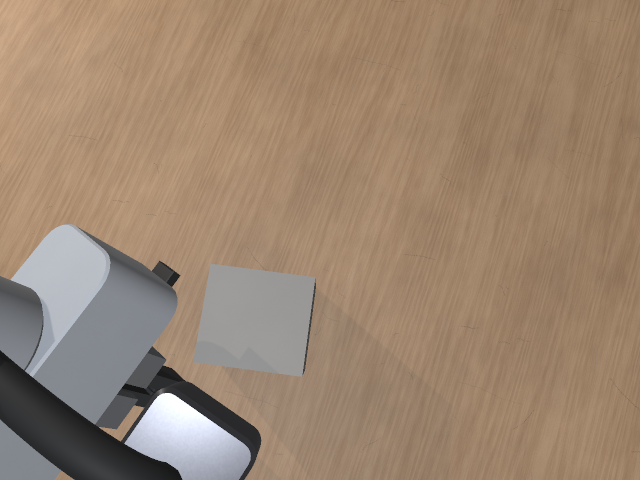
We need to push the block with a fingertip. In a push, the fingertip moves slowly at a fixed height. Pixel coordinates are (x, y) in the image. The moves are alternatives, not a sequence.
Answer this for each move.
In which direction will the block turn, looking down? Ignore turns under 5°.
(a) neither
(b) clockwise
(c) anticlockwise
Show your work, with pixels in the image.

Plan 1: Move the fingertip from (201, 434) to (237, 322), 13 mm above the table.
Center of mass: (261, 320)
Looking along the push, its line passes 16 mm left of the center of mass.
Pushing on the left turns it clockwise.
Answer: b

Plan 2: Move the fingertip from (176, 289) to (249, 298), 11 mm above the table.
Center of mass: (261, 320)
Looking along the push, its line passes 13 mm left of the center of mass.
Pushing on the left turns it clockwise.
Answer: b

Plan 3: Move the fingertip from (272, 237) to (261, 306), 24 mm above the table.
Center of mass: (261, 320)
Looking along the push, its line passes 2 mm right of the center of mass.
That leaves almost no lever to turn it.
Answer: a
